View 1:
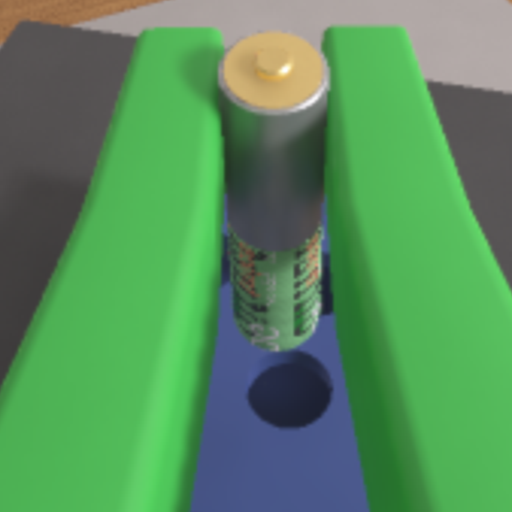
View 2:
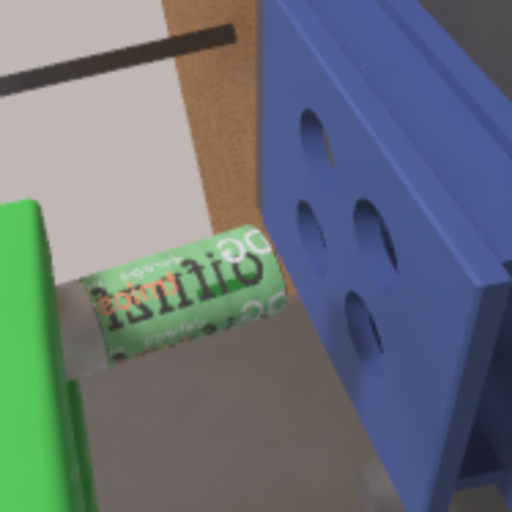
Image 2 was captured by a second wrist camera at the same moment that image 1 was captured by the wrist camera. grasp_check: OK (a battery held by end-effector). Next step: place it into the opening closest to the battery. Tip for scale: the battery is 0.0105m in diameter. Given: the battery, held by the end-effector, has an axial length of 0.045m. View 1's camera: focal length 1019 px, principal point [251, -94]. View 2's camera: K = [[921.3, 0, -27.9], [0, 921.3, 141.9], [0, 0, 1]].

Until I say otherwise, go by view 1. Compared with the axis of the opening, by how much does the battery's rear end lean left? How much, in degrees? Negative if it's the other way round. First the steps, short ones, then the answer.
Tip at [275, 311]
30 mm back along its center line: [274, 159]
If it were straight, that would be at [273, 126]
The difference has a component of 0.9 px right
At about 9.51 px/mm, that's 0.9 / 9.51 = 0.1 mm
Its rear end leans asin(0.1 / 30) = 0° that way
Answer: 0

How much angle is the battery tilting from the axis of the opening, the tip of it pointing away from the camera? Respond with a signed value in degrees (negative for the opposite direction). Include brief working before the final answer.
If it were straight, the battery would be seen about 38° from end-on
It's seen about 29° from end-on
Its rear end leans 38 - 29 = 9° toward the camera, so its tip points away from the camera
Answer: 9

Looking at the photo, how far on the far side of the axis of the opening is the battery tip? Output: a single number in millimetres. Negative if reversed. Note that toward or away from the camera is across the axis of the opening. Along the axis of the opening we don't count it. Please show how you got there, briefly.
View 1: tip at [275, 311], opening at [289, 387]
View 2: tip at [265, 267], opening at [374, 245]
Let g be the gap along the axis, d the offset away from view 1's camera, and s the offset to the right in view 1
s ≈ -1.6 mm
In view 1 it looks 8.4 mm out along the axis: 0.56 g + 0.83 d + 0.01 s = 8.4
In view 2 it looks 12.0 mm out along the axis: 0.95 g + 0.26 d - 0.2 s = 12.0
Solving: g = 11.7 mm, d = 2.3 mm
Answer: 2.3
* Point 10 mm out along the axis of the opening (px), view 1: [288, 336]
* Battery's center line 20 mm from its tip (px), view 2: [102, 319]
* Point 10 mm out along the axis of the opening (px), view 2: [286, 264]
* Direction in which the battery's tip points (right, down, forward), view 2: [0.95, -0.28, 0.09]
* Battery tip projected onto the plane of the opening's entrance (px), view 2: [365, 245]
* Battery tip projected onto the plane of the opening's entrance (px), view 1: [276, 370]
